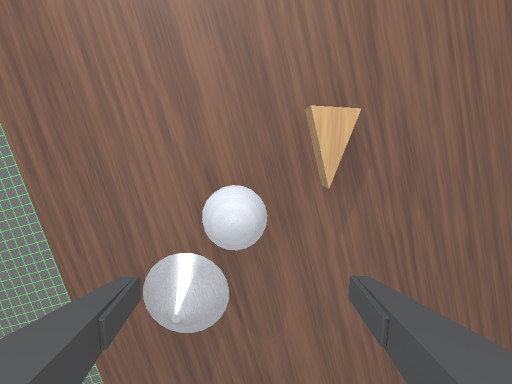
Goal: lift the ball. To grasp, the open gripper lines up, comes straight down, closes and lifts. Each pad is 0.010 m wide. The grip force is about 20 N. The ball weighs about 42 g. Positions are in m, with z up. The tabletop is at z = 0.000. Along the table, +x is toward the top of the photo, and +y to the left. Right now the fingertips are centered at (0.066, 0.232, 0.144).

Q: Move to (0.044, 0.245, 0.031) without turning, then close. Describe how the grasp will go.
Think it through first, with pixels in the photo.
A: Open fingertips: (176, 247) and (283, 248)
Their height above the table: 0.031 m
Way in: clear.
The fingers overlap it by 0.012 m from their tips.
They meet a corner or a slope.
That's too steep for friction to hold.
Answer: It slips out as the fingers close.

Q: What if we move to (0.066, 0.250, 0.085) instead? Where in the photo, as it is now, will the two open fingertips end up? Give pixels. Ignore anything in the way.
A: (145, 242) and (286, 243)

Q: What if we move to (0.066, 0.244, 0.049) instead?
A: (170, 225) and (287, 226)
